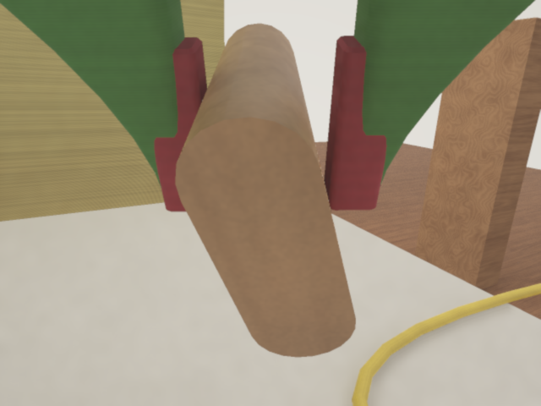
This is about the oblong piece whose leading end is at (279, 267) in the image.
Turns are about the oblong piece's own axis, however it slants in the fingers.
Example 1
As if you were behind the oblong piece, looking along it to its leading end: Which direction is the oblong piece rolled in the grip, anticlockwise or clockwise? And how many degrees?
15° clockwise
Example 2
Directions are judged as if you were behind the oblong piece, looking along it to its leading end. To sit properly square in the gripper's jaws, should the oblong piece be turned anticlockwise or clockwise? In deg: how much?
15° anticlockwise
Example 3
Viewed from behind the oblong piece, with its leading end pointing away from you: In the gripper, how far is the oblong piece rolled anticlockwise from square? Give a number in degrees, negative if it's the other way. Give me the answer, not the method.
-15
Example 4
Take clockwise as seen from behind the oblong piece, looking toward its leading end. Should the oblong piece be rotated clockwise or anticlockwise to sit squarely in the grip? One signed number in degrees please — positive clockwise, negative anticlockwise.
-15
